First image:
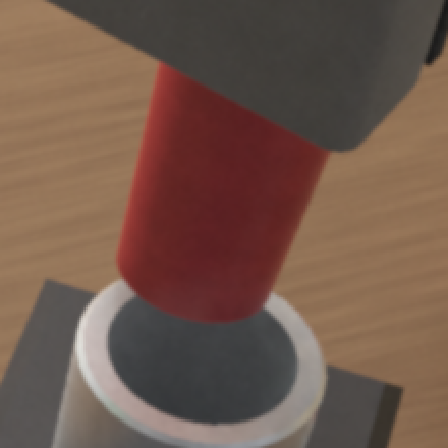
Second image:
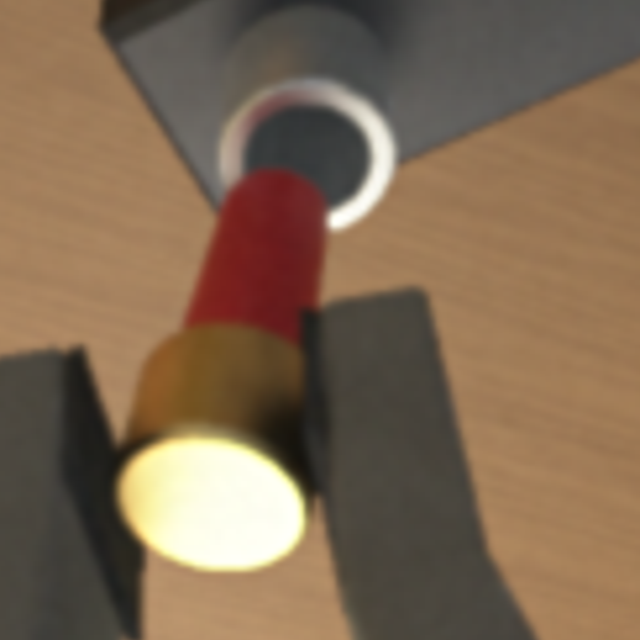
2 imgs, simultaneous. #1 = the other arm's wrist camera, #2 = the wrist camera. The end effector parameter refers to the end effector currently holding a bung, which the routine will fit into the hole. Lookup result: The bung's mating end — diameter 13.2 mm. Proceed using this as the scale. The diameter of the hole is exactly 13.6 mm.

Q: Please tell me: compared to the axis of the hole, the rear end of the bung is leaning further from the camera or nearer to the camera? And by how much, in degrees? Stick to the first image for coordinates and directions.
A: 8° further
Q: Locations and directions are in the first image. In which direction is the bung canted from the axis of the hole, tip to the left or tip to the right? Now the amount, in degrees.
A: 2° left
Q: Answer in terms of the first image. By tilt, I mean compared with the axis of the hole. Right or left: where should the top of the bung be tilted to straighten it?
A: left
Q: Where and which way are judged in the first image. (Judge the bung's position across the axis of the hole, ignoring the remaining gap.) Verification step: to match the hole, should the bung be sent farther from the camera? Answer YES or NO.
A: NO
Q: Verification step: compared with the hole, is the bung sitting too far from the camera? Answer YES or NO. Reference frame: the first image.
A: YES
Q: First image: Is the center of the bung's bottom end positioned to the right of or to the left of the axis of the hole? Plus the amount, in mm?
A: 2.1 mm left
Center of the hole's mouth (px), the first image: (202, 352)
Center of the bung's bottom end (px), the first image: (193, 272)
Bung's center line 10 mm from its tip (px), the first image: (230, 156)
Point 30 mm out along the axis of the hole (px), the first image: (296, 16)
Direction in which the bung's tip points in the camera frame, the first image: [-0.15, 0.72, 0.67]
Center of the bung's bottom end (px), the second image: (275, 215)
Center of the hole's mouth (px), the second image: (307, 162)
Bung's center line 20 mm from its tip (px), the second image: (244, 354)
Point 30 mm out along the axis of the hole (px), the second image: (308, 369)
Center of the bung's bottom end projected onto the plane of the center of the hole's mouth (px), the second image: (276, 198)
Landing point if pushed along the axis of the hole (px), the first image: (186, 297)
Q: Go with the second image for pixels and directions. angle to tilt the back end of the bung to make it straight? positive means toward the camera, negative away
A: +2°
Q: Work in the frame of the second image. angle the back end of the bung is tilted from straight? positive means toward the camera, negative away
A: -2°
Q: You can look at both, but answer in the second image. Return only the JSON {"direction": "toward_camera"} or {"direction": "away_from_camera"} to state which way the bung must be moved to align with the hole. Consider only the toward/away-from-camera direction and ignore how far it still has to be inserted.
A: {"direction": "toward_camera"}
